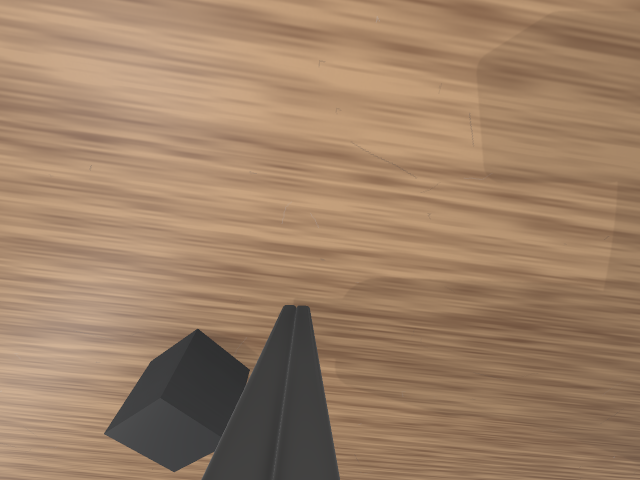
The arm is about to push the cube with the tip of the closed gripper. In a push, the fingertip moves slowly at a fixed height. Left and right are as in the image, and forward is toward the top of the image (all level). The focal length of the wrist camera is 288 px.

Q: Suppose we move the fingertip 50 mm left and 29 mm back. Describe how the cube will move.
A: It slides, and turns counterclockwise by about 35° (seen from above).

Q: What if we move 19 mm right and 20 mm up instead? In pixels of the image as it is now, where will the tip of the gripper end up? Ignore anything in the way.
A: (345, 348)
